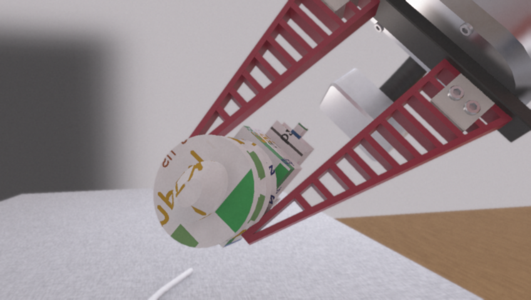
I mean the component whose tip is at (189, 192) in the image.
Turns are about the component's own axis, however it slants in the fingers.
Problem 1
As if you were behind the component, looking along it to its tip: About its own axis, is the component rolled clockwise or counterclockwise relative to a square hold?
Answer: Clockwise

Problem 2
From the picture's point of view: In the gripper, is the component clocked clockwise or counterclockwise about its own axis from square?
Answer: Counterclockwise
